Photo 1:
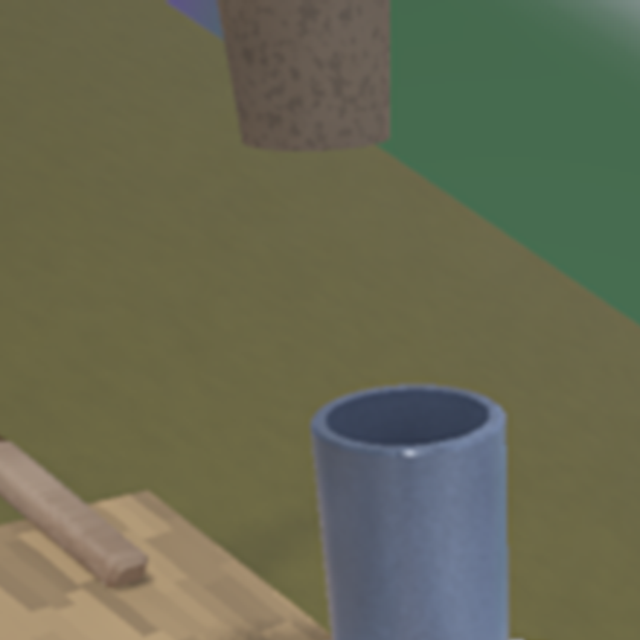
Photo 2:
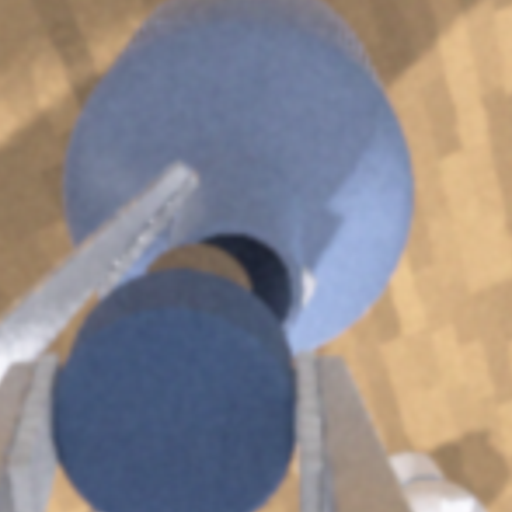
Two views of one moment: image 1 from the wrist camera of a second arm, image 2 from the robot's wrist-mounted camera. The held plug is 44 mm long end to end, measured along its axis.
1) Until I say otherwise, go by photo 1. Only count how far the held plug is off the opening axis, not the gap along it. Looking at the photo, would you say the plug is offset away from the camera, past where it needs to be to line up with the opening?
Yes
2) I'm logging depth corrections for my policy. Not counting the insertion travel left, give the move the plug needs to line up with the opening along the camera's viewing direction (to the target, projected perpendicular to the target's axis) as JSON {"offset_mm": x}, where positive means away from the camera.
{"offset_mm": -3}
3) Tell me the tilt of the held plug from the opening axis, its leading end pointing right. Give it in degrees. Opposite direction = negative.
0
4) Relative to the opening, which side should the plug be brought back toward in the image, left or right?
Right
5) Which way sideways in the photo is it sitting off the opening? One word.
left
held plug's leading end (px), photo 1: (316, 138)
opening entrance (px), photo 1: (408, 416)
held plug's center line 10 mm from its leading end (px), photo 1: (306, 20)
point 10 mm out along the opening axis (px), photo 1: (402, 320)
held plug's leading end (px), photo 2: (194, 299)
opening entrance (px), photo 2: (231, 292)
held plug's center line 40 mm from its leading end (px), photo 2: (176, 415)
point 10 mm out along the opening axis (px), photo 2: (230, 313)
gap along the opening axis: 27 mm
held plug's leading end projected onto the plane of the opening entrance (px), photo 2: (203, 245)
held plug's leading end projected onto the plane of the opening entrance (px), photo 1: (340, 408)
